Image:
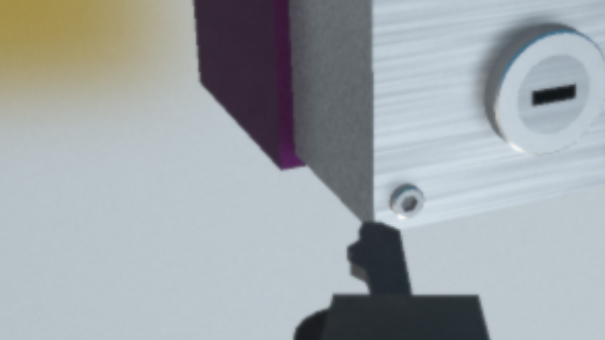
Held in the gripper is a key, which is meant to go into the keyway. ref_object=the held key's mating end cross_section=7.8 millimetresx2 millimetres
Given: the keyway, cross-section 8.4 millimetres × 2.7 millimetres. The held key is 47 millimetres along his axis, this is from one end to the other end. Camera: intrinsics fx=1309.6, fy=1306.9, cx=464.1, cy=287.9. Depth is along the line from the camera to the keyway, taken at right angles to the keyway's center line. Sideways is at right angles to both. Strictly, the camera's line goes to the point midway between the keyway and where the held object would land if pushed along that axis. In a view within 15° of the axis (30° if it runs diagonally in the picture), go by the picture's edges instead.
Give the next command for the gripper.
Swing the key's tail end 13 degrees up in the image and 15 degrees away from the camera, pivoting on its tip. Shift the key 33.2 mm up in the image and 24.2 mm away from the camera. Then guide it straight in.
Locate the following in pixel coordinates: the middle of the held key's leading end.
[371, 227]
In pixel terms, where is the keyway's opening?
[553, 94]
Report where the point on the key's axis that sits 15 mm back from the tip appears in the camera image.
[378, 277]
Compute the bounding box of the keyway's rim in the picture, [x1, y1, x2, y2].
[531, 83, 576, 106]
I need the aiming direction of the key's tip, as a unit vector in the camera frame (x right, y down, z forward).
[-0.13, -0.49, 0.86]
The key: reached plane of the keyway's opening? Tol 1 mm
No
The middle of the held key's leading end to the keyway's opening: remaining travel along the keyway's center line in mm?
17.5 mm
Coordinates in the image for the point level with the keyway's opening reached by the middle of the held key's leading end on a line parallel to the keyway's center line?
[324, 179]
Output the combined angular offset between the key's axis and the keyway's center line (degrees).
20 degrees
